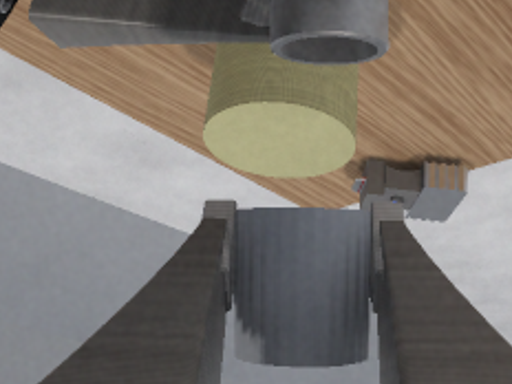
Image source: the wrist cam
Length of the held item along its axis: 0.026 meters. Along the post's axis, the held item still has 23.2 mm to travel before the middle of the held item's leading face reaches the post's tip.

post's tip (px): [329, 50]
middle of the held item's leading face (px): [303, 211]
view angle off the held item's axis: 87 deg
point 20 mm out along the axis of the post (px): [328, 181]
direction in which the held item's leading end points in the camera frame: [0.01, -1.00, 0.07]
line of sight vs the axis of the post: 74 deg
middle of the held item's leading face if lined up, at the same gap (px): [328, 203]
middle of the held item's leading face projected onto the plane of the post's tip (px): [305, 85]
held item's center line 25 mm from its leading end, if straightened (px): [301, 350]

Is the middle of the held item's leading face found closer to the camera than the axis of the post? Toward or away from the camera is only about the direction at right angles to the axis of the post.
no

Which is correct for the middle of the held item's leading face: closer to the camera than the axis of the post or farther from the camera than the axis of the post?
farther
